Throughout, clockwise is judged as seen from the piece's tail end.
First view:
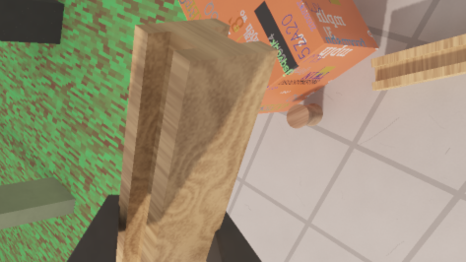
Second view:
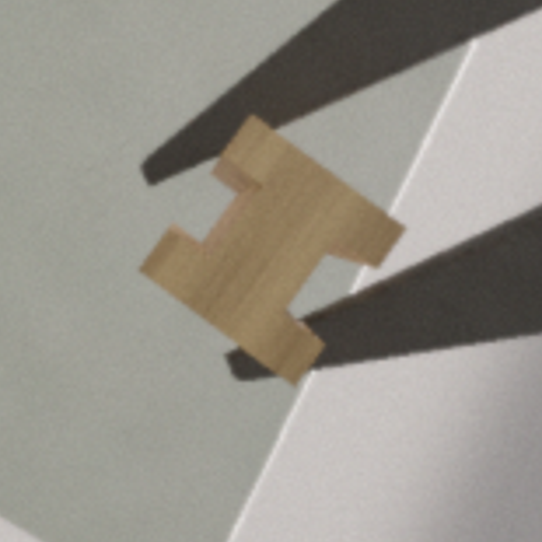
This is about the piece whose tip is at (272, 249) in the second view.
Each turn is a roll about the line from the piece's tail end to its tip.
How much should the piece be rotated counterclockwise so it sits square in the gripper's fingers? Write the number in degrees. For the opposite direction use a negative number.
+29

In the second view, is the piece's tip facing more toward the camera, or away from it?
toward
